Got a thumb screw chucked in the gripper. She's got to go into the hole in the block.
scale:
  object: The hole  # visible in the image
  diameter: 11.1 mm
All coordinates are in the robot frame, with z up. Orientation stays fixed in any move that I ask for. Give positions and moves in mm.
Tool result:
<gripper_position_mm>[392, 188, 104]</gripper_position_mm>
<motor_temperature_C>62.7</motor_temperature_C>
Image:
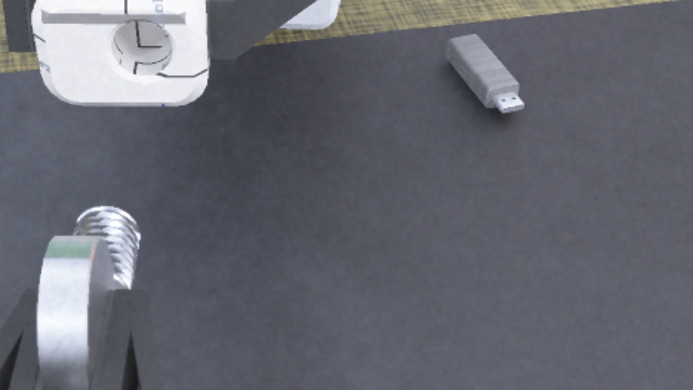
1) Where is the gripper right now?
[392, 188, 104]
